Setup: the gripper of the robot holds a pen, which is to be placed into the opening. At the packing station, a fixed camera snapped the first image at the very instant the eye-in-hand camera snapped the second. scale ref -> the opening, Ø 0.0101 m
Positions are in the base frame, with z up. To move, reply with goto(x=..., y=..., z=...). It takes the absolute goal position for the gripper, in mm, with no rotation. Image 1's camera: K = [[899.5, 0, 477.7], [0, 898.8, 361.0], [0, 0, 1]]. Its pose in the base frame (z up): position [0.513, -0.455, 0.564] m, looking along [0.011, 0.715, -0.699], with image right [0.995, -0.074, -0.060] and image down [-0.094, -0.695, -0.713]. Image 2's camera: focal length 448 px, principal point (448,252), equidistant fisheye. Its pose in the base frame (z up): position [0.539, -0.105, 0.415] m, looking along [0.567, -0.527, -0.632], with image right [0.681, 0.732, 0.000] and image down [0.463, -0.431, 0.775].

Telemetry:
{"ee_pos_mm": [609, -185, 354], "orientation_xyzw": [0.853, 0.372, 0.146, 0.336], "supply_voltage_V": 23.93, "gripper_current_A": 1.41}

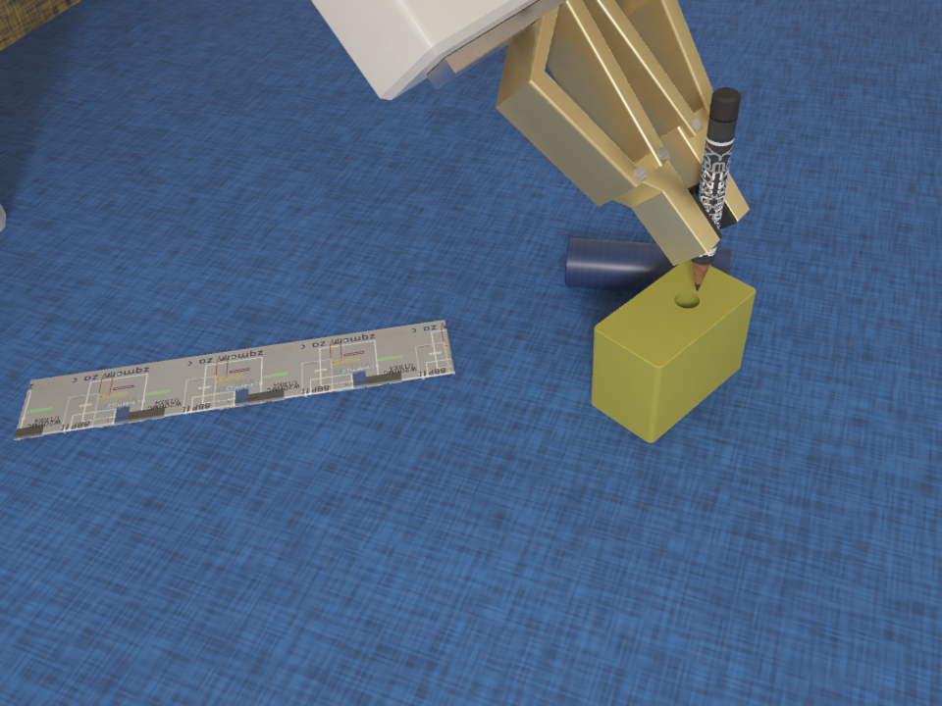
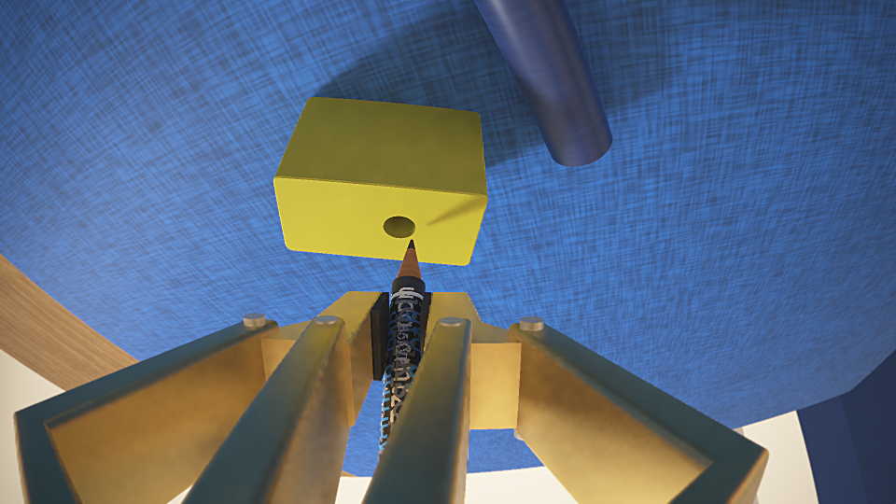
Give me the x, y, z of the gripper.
[609, -185, 354]
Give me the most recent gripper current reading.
1.41 A
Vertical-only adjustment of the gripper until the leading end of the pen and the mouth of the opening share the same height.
goto(x=609, y=-185, z=350)
